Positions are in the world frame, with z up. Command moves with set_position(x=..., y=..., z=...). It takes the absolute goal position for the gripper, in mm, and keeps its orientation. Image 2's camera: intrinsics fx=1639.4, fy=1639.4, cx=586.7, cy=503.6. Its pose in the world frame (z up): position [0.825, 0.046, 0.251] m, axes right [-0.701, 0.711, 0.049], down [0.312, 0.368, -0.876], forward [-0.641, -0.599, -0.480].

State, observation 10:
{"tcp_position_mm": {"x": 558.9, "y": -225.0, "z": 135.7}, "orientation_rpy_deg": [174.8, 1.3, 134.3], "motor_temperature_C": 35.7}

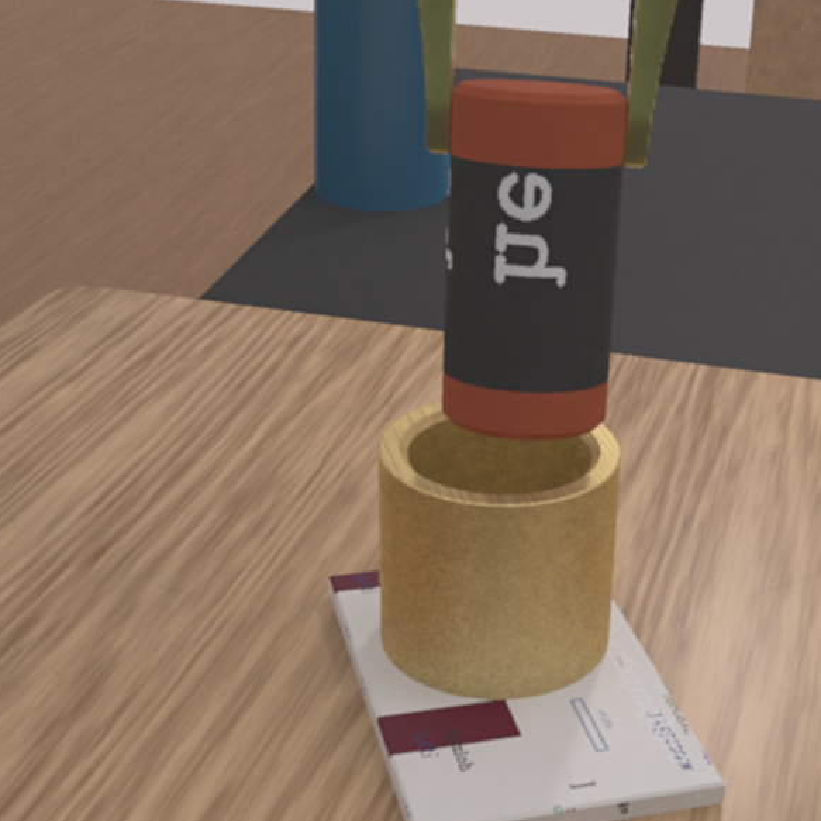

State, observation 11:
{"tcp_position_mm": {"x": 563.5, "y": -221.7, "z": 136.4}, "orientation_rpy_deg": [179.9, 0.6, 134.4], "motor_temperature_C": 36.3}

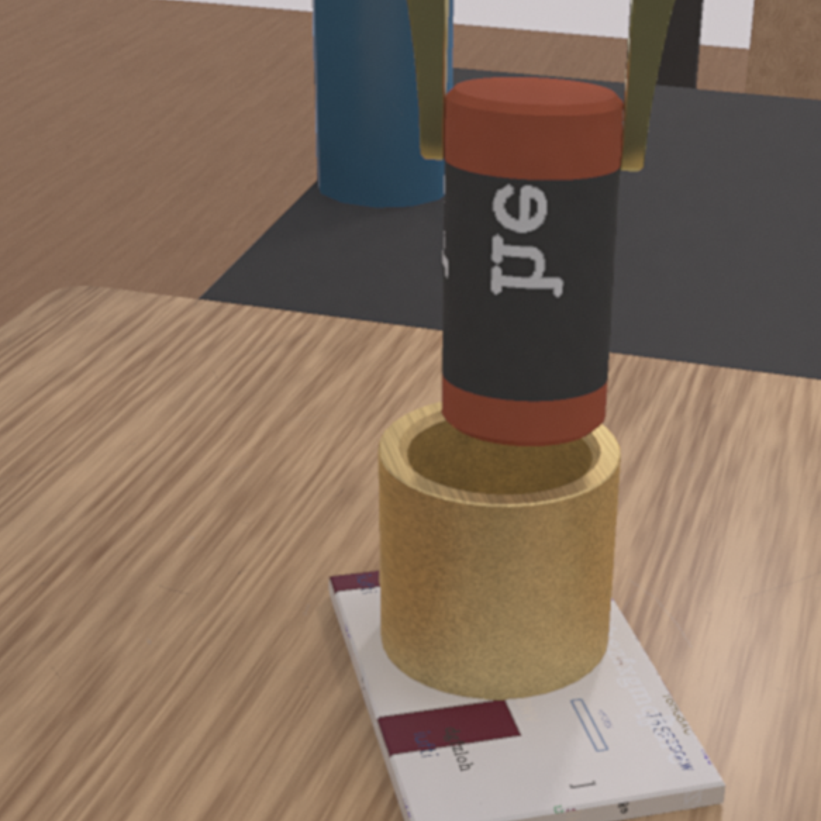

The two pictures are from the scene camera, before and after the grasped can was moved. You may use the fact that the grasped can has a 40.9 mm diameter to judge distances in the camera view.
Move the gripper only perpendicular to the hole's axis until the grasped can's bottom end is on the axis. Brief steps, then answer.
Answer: Now at {"x": 563.5, "y": -221.7, "z": 136.4}
Move by {"x": 1.8, "y": -6.2, "z": 0.0}
x: 563.5 + 1.8 = 565.3
y: -221.7 - 6.2 = -227.9
z: 136.4 + 0.0 = 136.4
=> set_position(x=565.3, y=-227.9, z=136.4)

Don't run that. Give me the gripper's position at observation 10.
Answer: {"x": 558.9, "y": -225.0, "z": 135.7}
